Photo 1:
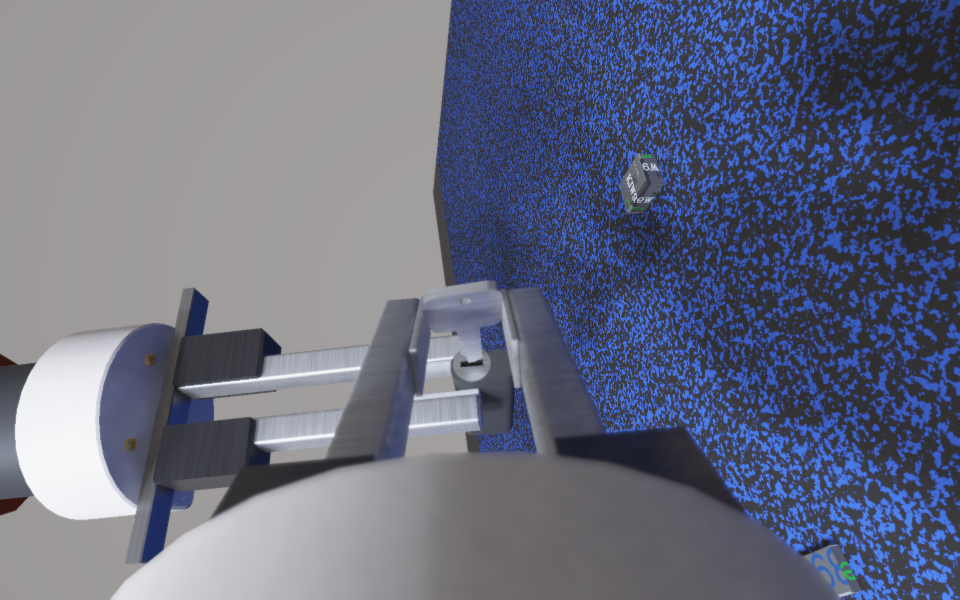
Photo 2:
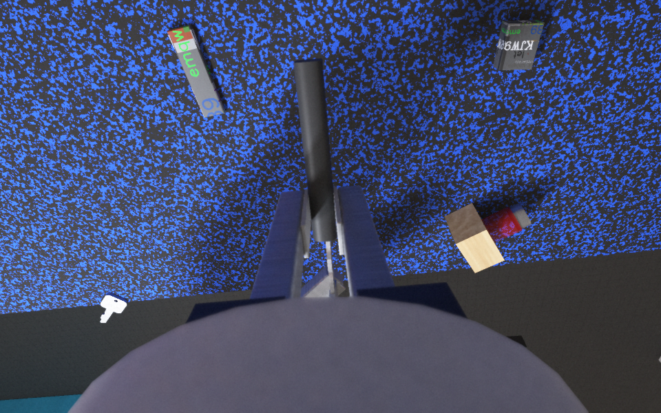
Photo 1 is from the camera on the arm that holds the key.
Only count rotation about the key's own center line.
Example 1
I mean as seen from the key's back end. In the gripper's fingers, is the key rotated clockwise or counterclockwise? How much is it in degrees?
counterclockwise, 4.2°
